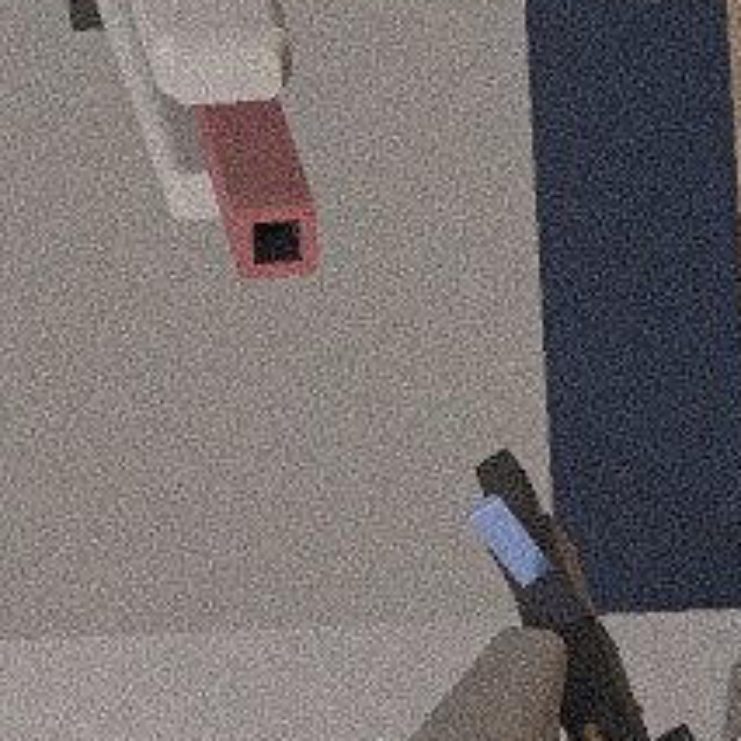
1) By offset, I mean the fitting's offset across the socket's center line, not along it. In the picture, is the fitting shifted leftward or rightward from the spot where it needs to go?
It's shifted rightward.

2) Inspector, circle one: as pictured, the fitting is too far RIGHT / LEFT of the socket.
Right

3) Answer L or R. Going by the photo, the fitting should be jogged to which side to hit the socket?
L

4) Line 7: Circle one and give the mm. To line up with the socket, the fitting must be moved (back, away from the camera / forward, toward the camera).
Forward, toward the camera, 27 mm

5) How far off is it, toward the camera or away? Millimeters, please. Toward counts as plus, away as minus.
-27 mm

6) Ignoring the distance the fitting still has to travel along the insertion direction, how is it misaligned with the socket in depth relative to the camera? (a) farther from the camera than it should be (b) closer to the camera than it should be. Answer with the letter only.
a

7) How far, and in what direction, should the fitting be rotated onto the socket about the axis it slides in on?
30 degrees clockwise
